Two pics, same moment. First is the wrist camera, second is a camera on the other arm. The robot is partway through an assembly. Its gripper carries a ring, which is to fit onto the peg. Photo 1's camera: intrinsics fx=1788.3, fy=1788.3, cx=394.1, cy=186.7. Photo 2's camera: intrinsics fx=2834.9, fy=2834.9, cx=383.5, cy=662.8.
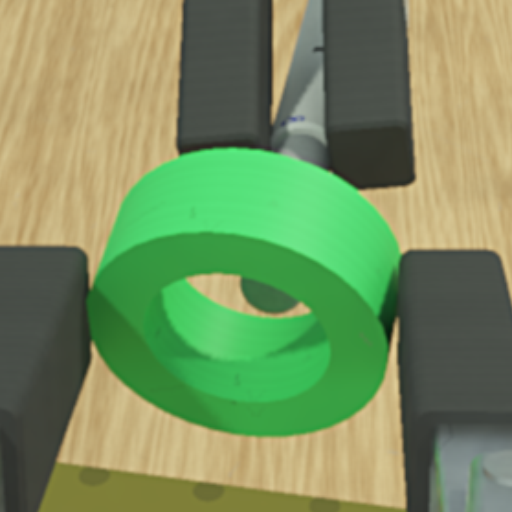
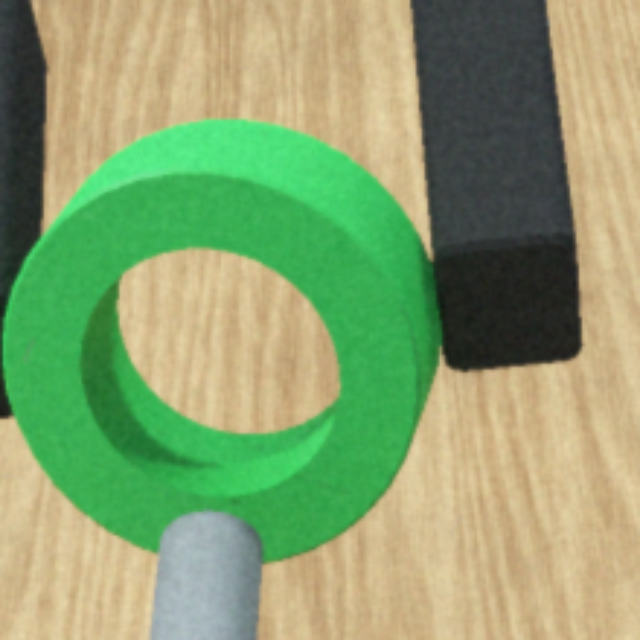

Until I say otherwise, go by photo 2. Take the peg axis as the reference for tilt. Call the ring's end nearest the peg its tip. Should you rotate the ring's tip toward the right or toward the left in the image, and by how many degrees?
Toward the right, 9.3°
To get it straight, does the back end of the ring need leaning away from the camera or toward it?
Toward the camera
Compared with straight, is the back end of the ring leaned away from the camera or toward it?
Away from the camera
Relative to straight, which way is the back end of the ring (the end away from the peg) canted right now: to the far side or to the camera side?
Far side
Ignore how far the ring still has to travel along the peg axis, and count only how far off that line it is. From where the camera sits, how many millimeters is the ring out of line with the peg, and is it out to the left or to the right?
1.3 mm, to the left
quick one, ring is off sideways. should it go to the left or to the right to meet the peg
to the right
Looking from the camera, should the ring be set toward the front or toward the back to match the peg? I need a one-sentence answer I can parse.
It should be set toward the back.
